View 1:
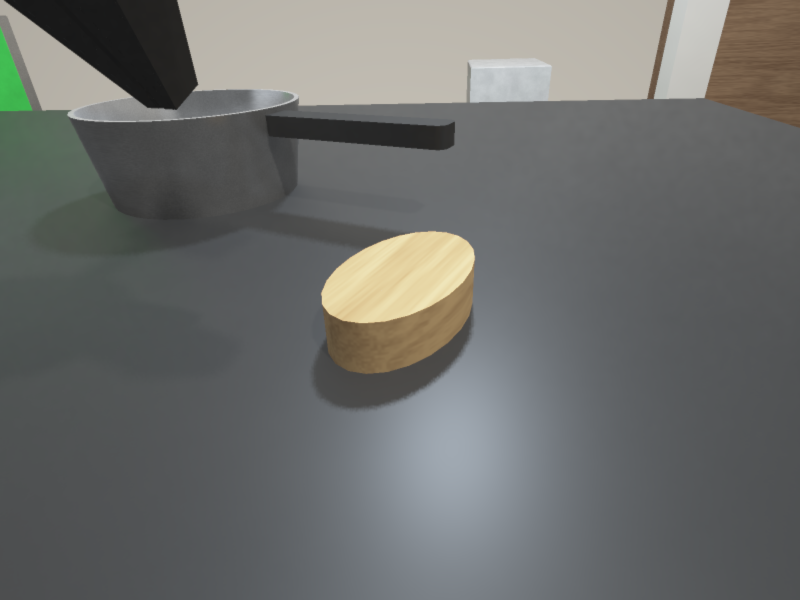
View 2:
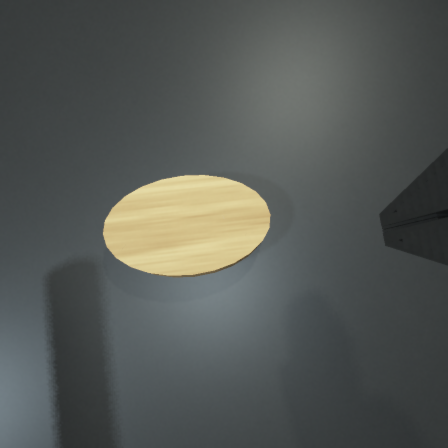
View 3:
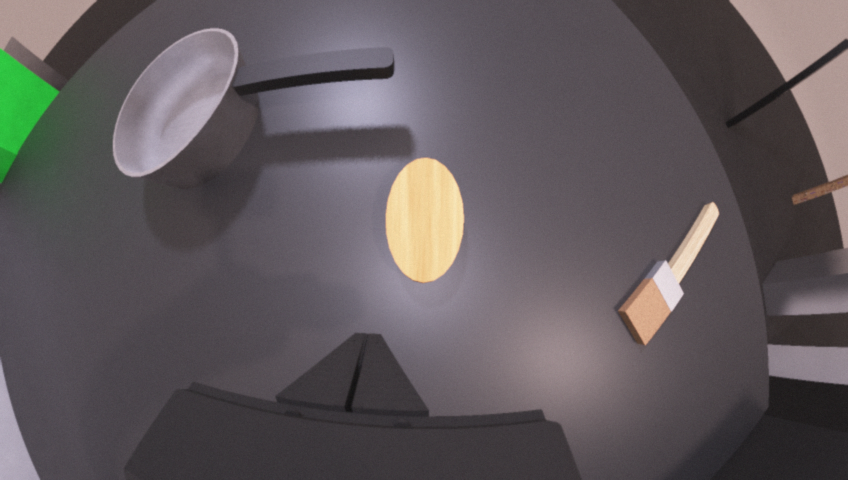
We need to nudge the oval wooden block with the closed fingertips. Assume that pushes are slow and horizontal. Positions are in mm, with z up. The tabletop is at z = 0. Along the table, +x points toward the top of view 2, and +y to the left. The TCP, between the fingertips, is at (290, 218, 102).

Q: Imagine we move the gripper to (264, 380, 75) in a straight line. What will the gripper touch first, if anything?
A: Nothing
